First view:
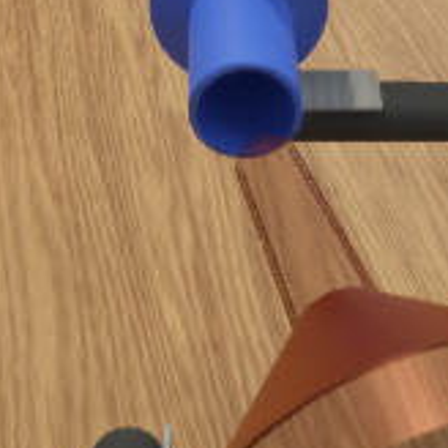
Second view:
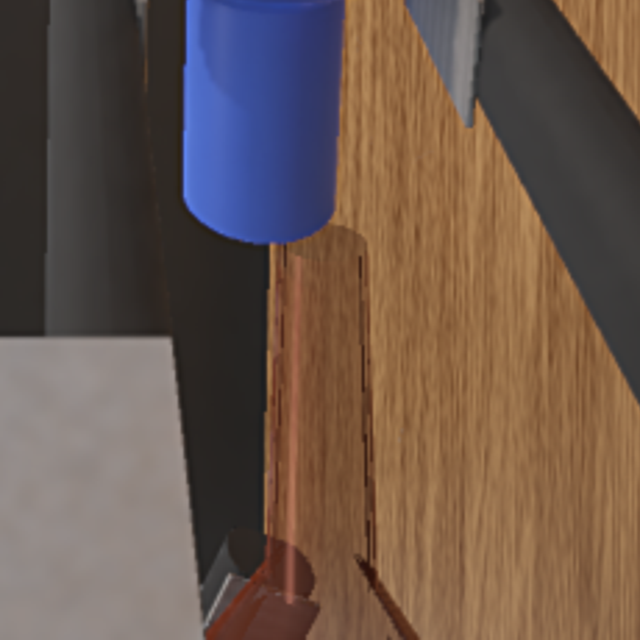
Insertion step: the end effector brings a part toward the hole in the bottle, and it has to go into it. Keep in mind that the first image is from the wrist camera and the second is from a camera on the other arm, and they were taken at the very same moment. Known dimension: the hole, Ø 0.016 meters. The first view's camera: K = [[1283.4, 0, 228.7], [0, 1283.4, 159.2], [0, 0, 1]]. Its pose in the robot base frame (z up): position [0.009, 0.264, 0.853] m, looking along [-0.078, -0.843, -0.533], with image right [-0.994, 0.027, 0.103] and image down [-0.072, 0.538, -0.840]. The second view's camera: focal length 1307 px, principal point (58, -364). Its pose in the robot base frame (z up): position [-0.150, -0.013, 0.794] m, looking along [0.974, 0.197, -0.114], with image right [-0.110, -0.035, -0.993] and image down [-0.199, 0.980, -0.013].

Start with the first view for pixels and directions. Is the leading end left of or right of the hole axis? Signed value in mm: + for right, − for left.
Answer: 2.9
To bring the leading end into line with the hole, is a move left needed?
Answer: yes
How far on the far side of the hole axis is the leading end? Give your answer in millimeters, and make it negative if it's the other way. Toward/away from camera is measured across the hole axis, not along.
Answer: 7.6
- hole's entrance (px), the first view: (245, 112)
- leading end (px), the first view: (267, 162)
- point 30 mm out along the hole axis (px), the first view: (252, 226)
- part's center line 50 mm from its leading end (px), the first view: (363, 372)
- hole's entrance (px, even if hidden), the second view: (258, 196)
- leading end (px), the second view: (322, 241)
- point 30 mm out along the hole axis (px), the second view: (251, 405)
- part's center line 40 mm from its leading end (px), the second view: (321, 571)
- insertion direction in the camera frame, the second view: [0.00, -0.98, -0.20]
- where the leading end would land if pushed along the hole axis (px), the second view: (323, 214)
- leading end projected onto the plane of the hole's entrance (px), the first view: (266, 150)
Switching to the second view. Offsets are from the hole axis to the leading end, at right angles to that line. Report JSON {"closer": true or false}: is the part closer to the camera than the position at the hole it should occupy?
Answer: {"closer": true}
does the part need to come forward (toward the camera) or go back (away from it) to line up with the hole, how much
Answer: back, 1.9 mm
